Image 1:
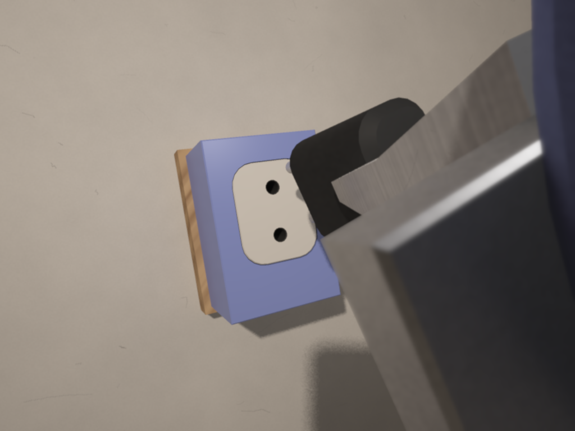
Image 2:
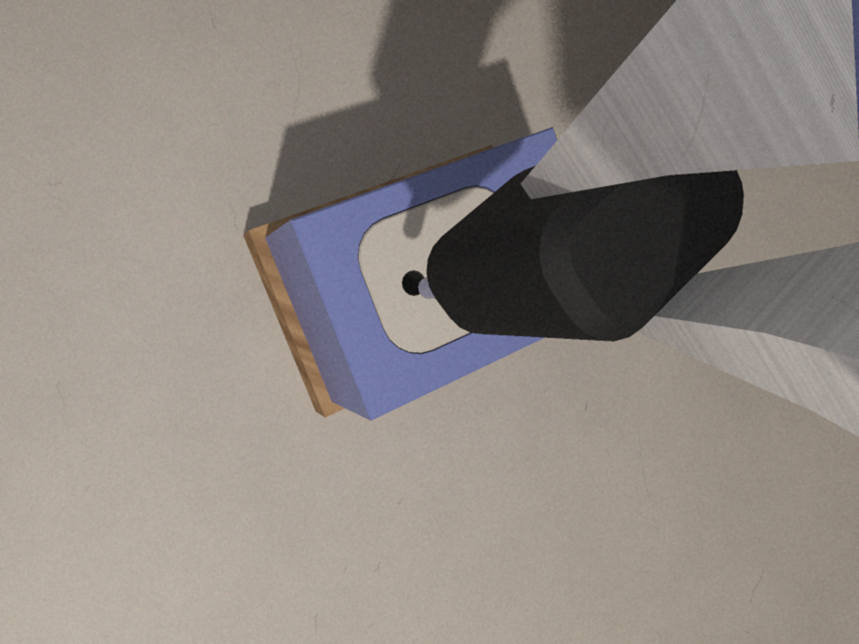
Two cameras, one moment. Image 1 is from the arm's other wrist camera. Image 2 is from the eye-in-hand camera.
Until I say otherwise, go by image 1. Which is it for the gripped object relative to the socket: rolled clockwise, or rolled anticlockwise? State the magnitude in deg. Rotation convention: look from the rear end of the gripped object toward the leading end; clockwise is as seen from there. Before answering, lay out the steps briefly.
Across its leading end, its midline runs from (288, 162) to (315, 222)
Matched to the socket, that would run from (297, 159) to (307, 225)
So it's rolled about 17° anticlockwise
=> anticlockwise, 17°
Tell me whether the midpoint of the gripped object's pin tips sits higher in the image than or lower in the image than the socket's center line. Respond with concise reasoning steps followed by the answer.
Leading end at (302, 192), socket at (276, 211)
Gap along the axis ≈ 20.9 mm
Pushed straight in, it lands at (280, 196)
Its miss has a component of 14.1 px toward the top of the picture
Scale that way ≈ 2.53 px/mm
Offset = 14.1 / 2.53 = 5.6 mm
=> higher
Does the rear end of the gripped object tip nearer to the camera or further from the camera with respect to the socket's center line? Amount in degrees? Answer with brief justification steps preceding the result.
Leading end at (302, 192)
10 mm back along its center line: (314, 190)
If it were straight, that would be at (314, 190)
The difference has a component of 0.0 px further from the camera
At about 2.76 px/mm, that's 0.0 / 2.76 = 0.0 mm
Its rear end leans asin(0.0 / 10) = 0° that way
=> 0°
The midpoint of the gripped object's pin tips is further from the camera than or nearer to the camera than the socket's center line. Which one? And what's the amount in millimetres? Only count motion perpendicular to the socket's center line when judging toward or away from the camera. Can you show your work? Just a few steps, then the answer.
Image 1: leading end at (302, 192), socket at (276, 211)
Image 2: leading end at (461, 259), socket at (449, 268)
Let g be the gap along the axis, d the offset away from image 1's camera, and s the offset downward in image 1
s ≈ -5.6 mm
In image 1 it looks 9.5 mm out along the axis: 0.35 g + 0.93 d + 0.05 s = 9.5
In image 2 it looks 2.8 mm out along the axis: 0.4 g - 0.17 d + 0.9 s = 2.8
Solving: g = 20.8 mm, d = 2.7 mm
=> further, 2.7 mm
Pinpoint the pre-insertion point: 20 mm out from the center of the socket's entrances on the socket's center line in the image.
(296, 209)
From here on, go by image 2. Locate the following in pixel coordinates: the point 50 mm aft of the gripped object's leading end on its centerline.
(612, 231)
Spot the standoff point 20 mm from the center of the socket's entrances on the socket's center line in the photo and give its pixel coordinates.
(487, 262)
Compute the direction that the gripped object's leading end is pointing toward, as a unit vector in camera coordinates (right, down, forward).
[-0.36, -0.01, 0.93]
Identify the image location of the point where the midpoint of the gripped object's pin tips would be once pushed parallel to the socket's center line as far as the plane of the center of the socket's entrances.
(424, 265)
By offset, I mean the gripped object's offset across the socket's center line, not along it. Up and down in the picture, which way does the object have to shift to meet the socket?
Down
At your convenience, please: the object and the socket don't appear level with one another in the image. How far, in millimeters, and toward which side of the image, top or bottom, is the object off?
Toward the top, 1.5 mm
